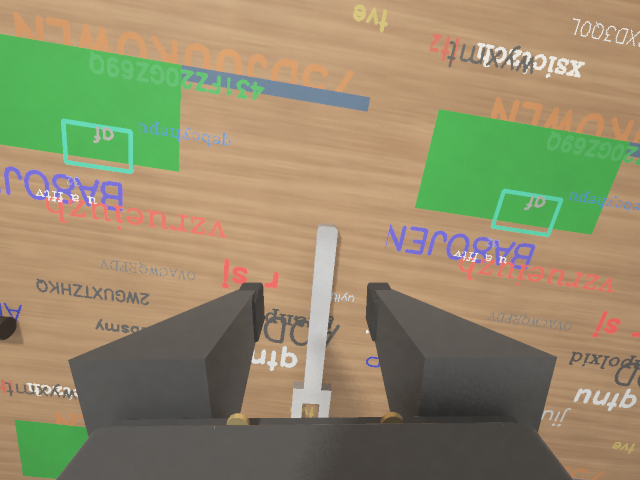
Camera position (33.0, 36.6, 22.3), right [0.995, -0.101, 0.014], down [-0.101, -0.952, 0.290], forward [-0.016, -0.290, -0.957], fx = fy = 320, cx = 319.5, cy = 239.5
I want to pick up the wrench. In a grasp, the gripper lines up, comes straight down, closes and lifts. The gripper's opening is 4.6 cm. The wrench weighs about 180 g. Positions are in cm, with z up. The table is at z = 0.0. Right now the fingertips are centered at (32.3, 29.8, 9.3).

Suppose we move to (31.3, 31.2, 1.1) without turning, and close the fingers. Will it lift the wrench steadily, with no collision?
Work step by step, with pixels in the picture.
Open fingertips: (263, 227) and (331, 227)
Their height above the table: 1.1 cm
Way in: clear.
Between the pads: nothing. They close 0.3 cm short of it.
Answer: No.

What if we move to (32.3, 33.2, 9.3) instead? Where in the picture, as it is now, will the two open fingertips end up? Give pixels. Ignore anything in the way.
(251, 228) and (361, 228)

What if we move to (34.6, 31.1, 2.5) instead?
(311, 229) and (383, 229)
